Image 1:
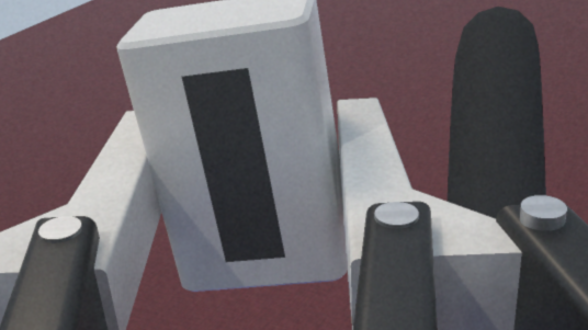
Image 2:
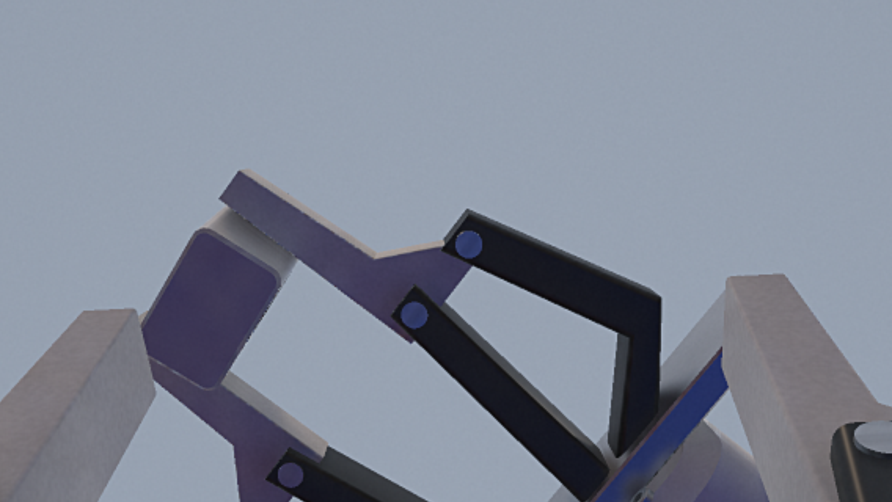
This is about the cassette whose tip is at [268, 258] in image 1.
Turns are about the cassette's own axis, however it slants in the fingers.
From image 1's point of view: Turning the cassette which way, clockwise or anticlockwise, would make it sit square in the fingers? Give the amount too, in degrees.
5° anticlockwise
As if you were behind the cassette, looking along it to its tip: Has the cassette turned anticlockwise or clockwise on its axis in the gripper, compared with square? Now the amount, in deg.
5° clockwise
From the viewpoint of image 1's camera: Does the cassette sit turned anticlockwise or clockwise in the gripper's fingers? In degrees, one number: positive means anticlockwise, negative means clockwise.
-5
